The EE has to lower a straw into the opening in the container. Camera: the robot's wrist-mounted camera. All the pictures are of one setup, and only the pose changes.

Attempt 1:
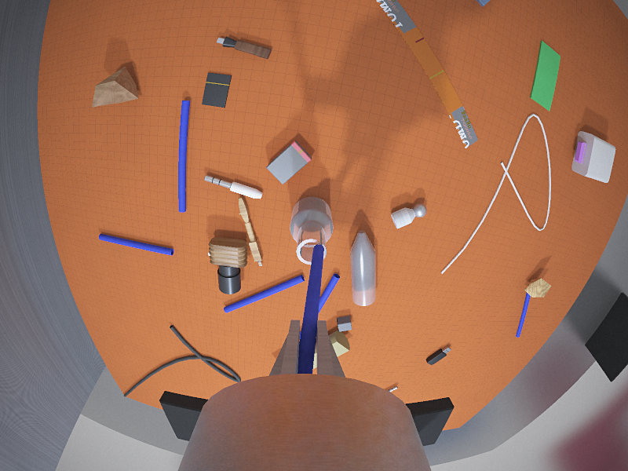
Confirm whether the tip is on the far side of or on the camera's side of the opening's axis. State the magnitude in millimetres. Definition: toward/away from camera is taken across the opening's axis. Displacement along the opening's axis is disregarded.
Camera's side, 5.1 mm
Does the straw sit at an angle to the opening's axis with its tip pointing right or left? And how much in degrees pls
Right, 5°
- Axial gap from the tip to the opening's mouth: 3.5 mm

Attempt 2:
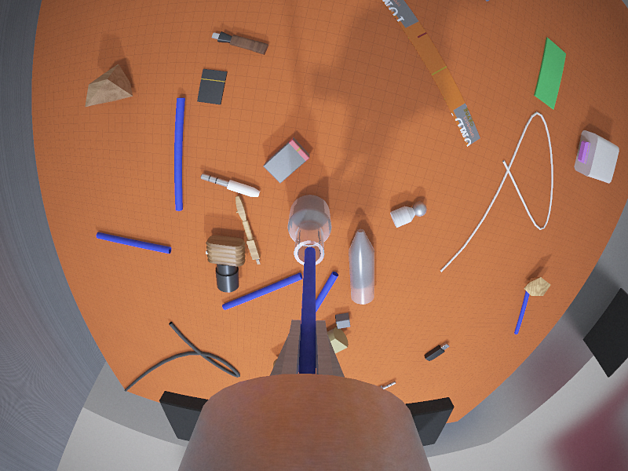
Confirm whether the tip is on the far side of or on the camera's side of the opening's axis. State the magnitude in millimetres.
Camera's side, 2.3 mm
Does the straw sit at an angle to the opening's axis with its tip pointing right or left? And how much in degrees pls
0°
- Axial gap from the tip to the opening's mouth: 0.2 mm

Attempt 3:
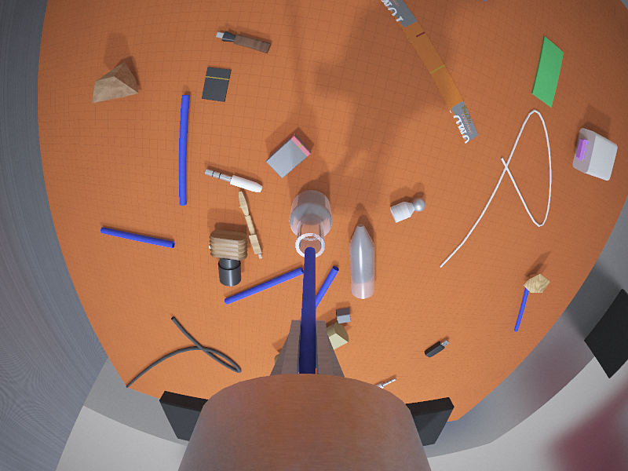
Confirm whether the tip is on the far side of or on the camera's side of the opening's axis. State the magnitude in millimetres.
0.0 mm
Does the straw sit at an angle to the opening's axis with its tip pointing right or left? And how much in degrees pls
0°
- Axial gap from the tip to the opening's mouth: 8.0 mm
